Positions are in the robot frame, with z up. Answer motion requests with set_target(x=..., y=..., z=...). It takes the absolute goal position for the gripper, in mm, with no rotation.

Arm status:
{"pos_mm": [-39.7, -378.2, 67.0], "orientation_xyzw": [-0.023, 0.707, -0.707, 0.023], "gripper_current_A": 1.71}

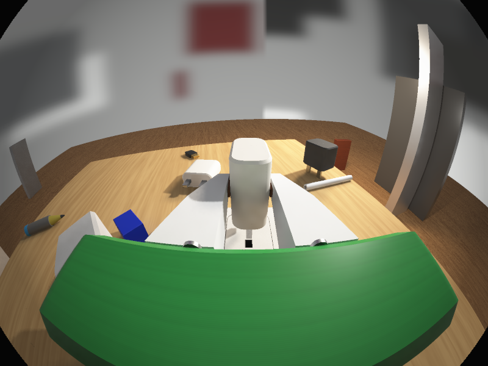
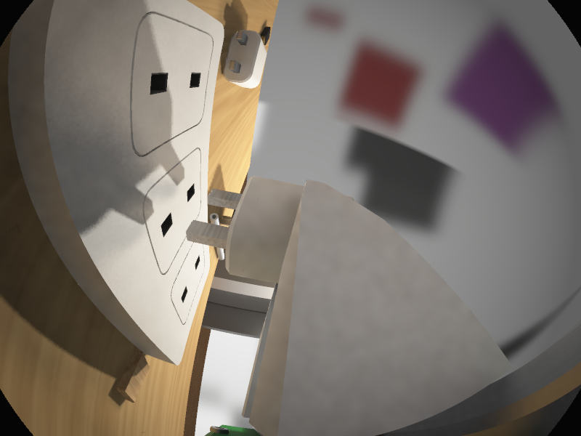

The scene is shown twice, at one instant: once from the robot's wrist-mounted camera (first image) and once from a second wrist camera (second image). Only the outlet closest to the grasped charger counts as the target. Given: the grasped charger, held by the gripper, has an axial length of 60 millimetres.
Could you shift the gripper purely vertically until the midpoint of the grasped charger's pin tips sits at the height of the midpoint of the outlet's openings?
set_target(x=-39.7, y=-378.2, z=58.2)
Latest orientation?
[-0.023, 0.707, -0.707, 0.023]
